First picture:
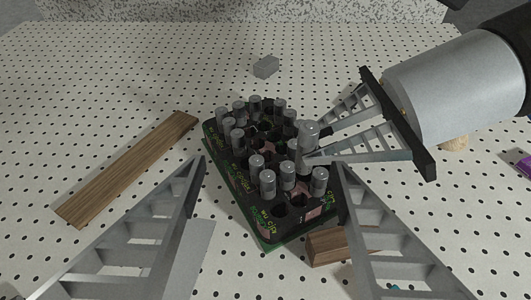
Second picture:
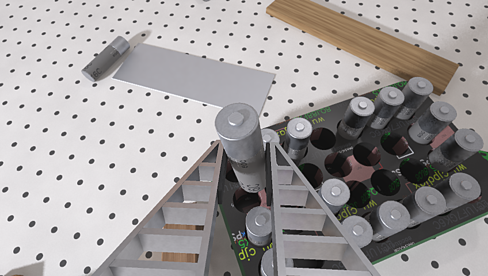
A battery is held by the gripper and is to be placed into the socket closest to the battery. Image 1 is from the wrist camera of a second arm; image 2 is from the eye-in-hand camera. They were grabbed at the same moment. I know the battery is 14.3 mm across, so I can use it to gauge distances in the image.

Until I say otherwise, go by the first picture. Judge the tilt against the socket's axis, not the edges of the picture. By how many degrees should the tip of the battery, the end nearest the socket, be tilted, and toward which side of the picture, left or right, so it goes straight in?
1.5° to the right
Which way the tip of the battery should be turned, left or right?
It should be turned to the right.
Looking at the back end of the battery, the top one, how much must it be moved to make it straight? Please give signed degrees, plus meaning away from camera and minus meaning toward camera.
+5.6°
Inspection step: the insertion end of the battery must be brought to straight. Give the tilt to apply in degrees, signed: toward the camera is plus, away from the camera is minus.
5.6°
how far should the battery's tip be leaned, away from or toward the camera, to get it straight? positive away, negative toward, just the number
-5.6°
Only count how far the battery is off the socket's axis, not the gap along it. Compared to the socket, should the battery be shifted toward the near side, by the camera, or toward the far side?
Toward the near side, 4.8 mm.
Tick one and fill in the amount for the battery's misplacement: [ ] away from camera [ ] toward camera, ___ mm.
Away from camera, 4.8 mm
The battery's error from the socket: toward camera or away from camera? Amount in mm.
Away from camera, 4.8 mm.
